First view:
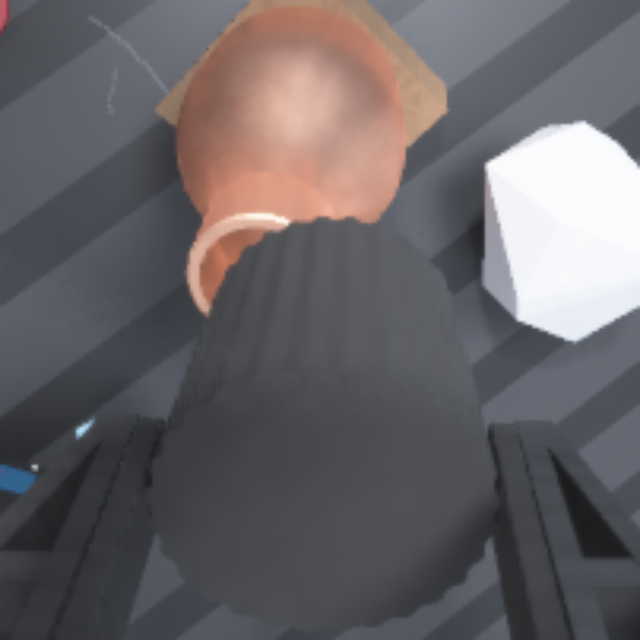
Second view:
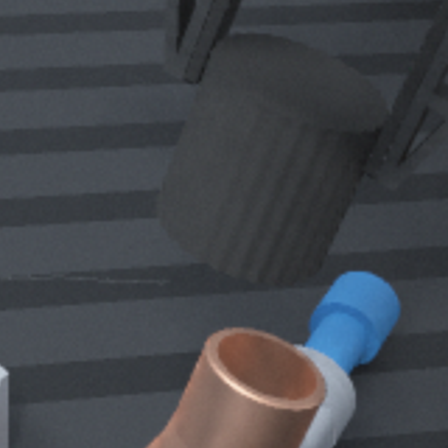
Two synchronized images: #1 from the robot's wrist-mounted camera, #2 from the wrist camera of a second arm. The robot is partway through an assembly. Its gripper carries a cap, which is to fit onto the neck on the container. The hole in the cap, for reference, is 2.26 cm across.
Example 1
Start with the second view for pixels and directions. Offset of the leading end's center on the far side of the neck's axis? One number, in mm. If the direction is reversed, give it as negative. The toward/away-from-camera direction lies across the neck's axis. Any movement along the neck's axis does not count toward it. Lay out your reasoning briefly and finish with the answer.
The second view: leading end at [239, 231], neck at [267, 365]
The first view: leading end at [334, 328], neck at [259, 281]
Let g be the gap along the axis, d the offset away from the second view's camera, and s the offset to the right in the second view
s ≈ -12.4 mm
In the second view it looks 16.2 mm out along the axis: 0.87 g + 0.5 d + 0.02 s = 16.2
In the first view it looks 3.1 mm out along the axis: 0.54 g + 0.78 d + 0.32 s = 3.1
Solving: g = 22.7 mm, d = -6.7 mm
So: -6.7
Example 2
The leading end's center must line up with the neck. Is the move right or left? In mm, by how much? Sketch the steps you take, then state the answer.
Leading end at [239, 231], neck at [267, 365]
Gap along the axis ≈ 22.6 mm
Pushed straight on, it lands at [186, 352]
Its miss has a component of 79.0 px left
Scale that way ≈ 6.39 px/mm
Offset = 79.0 / 6.39 = 12.4 mm
So: 12.4 mm right
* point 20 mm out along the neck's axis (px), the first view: [237, 372]
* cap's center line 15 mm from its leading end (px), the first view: [329, 420]
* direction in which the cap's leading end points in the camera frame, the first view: [-0.01, -0.43, 0.90]
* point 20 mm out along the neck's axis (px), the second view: [316, 262]
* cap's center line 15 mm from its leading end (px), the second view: [275, 145]
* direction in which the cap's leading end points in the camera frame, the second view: [-0.34, 0.77, 0.54]
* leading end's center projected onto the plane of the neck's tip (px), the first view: [340, 230]
